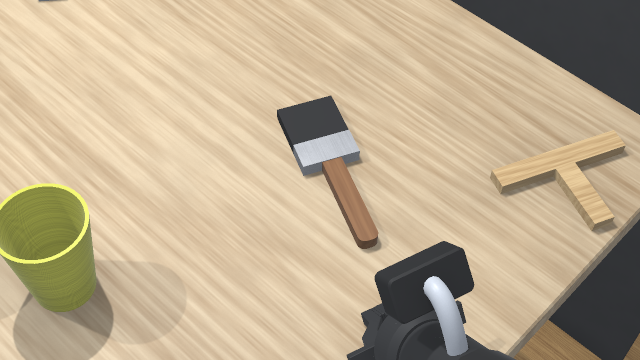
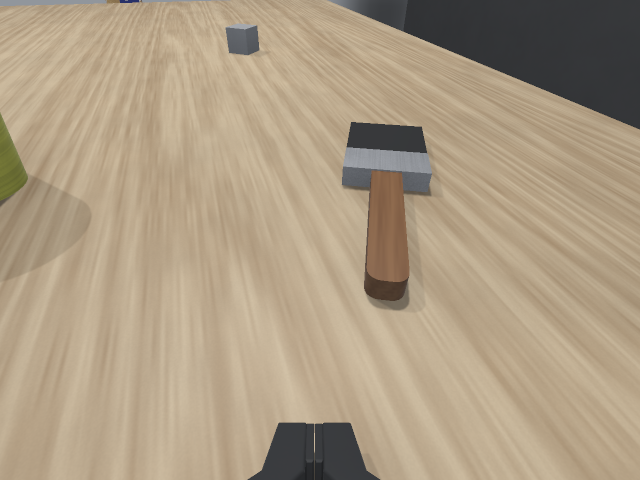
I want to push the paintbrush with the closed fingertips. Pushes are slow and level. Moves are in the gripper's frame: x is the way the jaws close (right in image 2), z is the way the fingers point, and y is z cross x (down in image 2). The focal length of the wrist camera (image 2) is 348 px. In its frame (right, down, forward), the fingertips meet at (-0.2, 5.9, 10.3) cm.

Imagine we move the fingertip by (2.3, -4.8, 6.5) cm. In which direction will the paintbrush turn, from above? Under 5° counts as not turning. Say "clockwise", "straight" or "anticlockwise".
straight
